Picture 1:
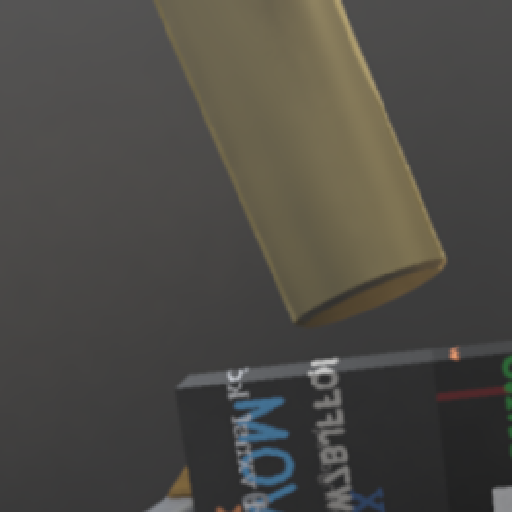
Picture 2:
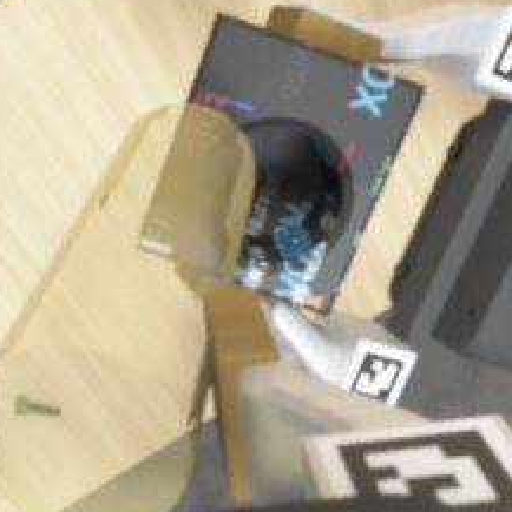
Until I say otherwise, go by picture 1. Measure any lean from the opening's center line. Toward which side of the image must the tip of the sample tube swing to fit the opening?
Left

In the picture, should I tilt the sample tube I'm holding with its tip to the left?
Yes

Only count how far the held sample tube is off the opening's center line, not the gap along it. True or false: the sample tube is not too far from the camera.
False

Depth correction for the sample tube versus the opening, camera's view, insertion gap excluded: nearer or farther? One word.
nearer

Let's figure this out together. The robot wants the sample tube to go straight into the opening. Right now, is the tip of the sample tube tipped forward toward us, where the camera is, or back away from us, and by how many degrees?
Forward toward us, 3 degrees.

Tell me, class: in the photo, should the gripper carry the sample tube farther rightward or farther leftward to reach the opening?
It should carry it farther leftward.
